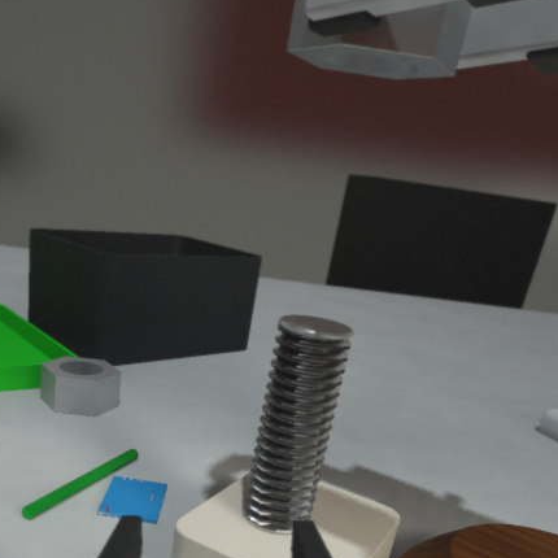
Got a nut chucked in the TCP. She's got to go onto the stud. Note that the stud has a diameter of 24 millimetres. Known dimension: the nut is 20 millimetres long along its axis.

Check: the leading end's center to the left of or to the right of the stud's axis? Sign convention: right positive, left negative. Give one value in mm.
0

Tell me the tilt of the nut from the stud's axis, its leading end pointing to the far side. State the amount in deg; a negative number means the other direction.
0

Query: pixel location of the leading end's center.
(370, 64)

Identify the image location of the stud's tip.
(316, 323)

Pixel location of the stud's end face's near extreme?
(314, 331)

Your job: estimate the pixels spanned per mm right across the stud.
3.3

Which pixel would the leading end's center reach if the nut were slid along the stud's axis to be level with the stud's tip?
(316, 323)
